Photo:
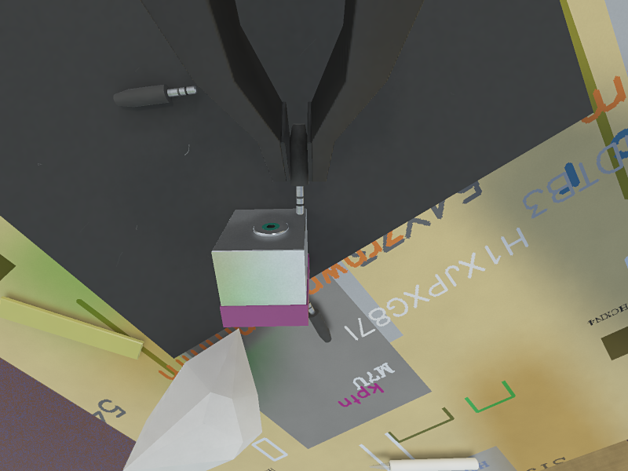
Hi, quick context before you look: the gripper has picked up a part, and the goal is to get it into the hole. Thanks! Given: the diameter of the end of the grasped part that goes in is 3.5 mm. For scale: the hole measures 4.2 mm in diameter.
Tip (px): (300, 213)
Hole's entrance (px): (270, 226)
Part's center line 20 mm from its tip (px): (299, 170)
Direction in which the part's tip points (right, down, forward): [0.00, 0.92, 0.40]
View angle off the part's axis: 70°
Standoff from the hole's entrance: 10 mm
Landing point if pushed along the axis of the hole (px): (301, 232)
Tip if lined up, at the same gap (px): (269, 208)

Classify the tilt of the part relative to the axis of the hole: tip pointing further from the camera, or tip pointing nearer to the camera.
Nearer

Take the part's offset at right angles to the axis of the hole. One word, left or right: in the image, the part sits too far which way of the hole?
right

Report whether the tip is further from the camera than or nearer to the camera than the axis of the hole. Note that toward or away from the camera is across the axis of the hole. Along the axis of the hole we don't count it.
Nearer

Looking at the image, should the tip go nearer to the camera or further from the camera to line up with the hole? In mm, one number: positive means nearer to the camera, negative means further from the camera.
-9
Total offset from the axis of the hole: 17 mm
